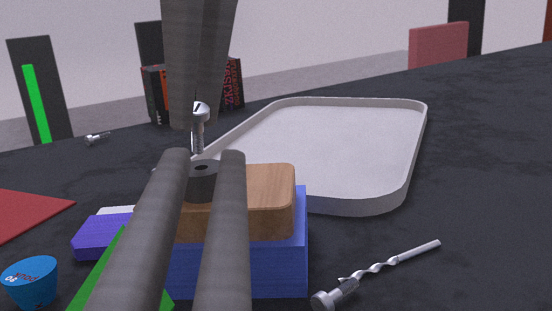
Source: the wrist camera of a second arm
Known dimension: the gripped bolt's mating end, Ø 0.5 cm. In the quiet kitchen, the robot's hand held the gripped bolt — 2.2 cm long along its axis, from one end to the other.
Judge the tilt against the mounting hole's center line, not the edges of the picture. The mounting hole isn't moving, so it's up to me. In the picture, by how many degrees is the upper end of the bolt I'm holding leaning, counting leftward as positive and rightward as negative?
-6°
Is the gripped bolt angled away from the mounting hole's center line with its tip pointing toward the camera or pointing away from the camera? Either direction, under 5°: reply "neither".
away
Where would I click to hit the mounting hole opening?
(201, 167)
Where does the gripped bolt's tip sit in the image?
(197, 151)
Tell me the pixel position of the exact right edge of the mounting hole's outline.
(208, 166)
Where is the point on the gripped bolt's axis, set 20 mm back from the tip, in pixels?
(197, 111)
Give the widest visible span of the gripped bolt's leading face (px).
12 px
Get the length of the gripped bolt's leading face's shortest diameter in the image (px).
7 px
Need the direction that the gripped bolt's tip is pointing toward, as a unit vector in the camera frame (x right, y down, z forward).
[-0.10, 0.78, 0.62]
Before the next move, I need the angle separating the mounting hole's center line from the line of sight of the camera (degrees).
69°
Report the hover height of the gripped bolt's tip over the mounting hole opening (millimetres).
8 mm
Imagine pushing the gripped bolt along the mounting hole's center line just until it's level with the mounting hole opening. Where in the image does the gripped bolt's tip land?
(200, 167)
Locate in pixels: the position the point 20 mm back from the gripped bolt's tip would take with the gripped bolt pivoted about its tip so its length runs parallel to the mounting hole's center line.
(191, 104)
